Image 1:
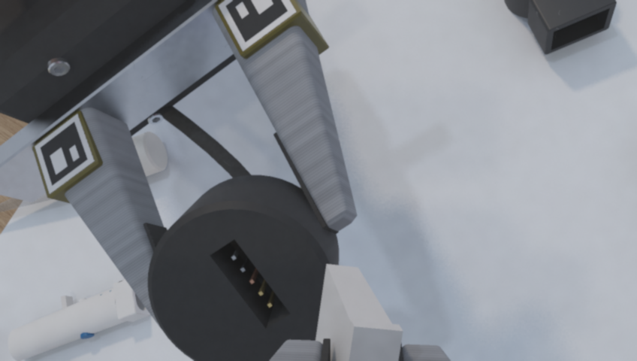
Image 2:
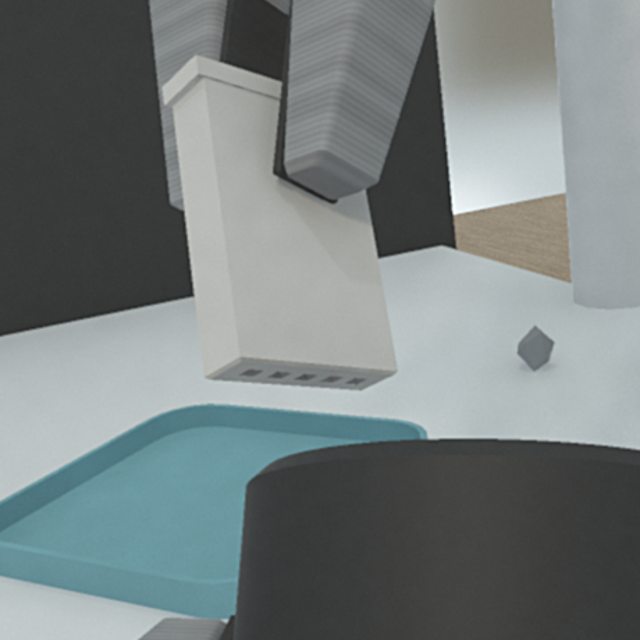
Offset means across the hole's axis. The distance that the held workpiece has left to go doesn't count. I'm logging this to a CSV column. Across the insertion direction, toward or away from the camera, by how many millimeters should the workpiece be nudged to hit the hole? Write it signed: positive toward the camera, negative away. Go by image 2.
11
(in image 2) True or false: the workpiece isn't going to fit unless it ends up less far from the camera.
True
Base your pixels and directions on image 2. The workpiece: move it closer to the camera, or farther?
Closer
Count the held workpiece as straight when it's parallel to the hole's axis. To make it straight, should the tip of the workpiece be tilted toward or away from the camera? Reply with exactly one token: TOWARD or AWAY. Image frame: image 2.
AWAY
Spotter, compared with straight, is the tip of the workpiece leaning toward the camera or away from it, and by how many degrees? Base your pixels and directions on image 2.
Toward the camera, 2°
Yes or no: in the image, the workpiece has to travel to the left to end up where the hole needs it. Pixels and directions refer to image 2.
No
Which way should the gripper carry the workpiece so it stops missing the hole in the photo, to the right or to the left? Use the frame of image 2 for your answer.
It should carry it to the right.
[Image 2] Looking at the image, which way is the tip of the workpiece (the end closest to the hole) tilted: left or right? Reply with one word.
right
